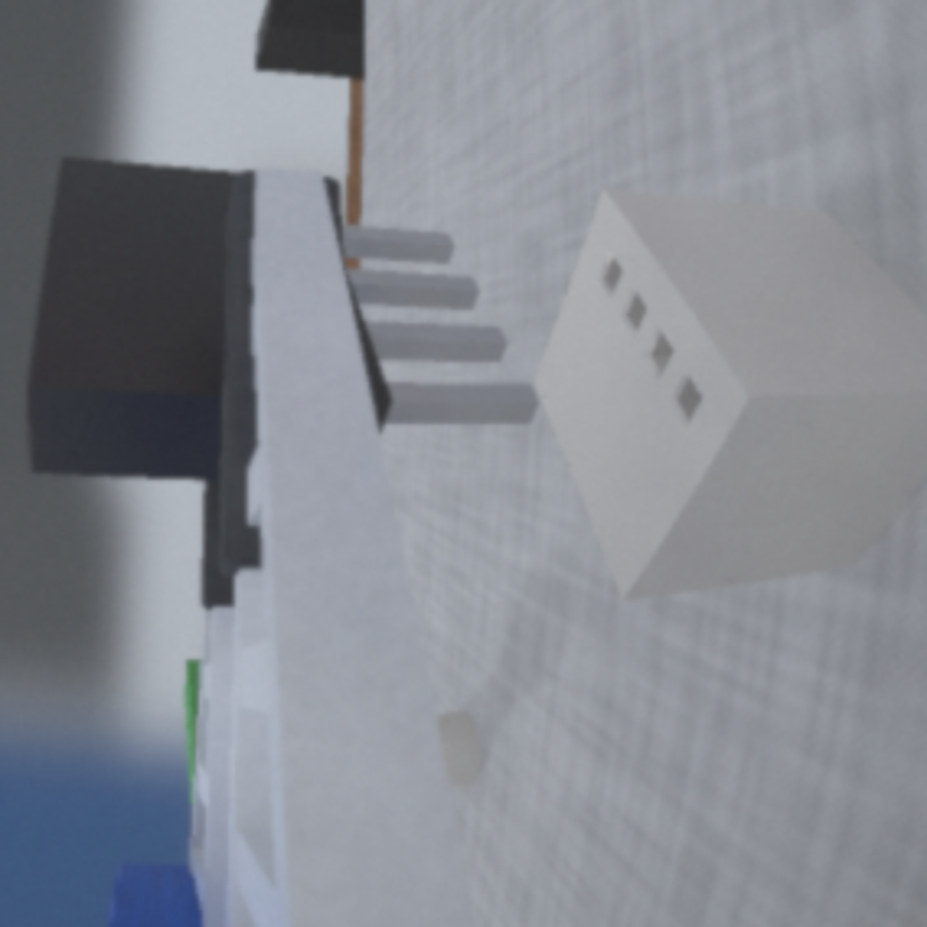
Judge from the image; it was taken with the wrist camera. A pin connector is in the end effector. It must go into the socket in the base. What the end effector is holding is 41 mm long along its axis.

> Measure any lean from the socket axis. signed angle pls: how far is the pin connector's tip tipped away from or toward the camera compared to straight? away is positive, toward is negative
+6°

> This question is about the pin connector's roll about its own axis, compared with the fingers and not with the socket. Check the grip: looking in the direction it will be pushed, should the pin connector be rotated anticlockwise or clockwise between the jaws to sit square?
It should be rotated clockwise between the jaws.

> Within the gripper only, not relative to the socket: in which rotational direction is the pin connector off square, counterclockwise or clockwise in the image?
Counterclockwise

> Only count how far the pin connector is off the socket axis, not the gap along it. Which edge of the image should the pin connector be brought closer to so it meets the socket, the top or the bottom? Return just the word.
bottom

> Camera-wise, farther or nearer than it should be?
Nearer

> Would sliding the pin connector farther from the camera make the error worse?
No
